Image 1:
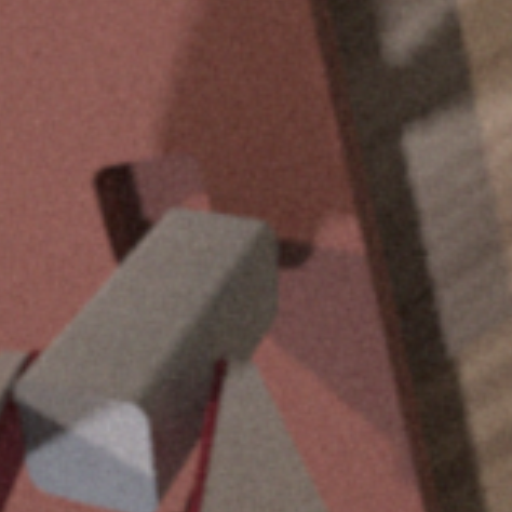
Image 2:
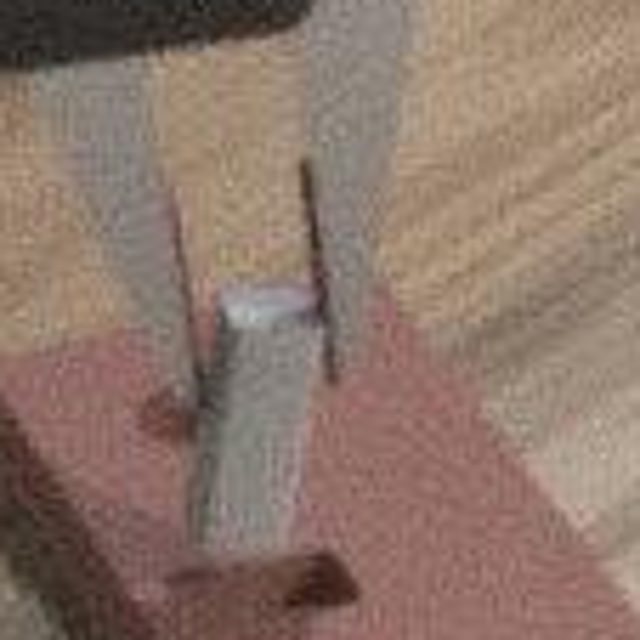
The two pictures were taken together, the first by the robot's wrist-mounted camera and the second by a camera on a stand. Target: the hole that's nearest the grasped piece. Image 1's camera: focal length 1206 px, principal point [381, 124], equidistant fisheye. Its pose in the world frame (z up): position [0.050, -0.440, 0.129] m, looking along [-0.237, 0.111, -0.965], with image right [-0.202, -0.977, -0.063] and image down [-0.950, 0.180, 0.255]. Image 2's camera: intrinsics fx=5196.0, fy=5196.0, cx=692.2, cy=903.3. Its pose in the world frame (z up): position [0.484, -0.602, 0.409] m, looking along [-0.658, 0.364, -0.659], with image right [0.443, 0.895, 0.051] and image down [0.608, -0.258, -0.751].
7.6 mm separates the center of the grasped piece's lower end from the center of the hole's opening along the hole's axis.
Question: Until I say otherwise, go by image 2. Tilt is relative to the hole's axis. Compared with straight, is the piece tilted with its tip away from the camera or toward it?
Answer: It's tilted with its tip toward the camera.
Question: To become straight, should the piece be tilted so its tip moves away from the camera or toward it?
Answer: It should be tilted so its tip moves away from the camera.
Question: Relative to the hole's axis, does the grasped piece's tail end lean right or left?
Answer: Right
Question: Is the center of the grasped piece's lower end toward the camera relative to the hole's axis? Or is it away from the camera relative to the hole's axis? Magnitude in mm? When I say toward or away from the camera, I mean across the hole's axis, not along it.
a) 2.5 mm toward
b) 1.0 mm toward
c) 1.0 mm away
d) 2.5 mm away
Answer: c
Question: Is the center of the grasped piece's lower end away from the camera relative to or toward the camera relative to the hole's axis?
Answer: Away
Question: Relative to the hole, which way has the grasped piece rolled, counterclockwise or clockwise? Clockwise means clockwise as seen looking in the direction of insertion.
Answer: Clockwise
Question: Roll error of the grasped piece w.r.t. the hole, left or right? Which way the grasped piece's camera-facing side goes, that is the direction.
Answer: Left
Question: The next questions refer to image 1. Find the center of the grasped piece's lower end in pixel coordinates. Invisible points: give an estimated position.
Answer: [221, 266]
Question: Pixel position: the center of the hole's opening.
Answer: [155, 213]
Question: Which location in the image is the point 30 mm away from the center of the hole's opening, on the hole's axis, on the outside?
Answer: [68, 332]
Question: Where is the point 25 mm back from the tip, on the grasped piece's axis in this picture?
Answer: [111, 414]
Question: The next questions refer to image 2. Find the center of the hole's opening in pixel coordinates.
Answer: [305, 583]
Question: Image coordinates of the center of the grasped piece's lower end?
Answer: [234, 529]
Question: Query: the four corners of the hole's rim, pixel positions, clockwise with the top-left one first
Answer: [242, 567], [330, 545], [368, 599], [280, 622]
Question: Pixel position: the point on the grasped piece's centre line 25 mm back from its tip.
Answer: [266, 345]
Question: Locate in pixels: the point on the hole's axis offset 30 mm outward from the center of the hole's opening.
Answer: [306, 385]
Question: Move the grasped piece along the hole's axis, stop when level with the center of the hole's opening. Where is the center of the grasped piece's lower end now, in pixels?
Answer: [234, 578]
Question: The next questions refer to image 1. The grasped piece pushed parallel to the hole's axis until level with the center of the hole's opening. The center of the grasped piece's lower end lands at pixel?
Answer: [235, 239]
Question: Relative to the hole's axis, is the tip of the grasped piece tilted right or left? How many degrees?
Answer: Right, 11.0°
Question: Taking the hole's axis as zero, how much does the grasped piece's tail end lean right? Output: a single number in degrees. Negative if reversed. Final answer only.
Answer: -11.0
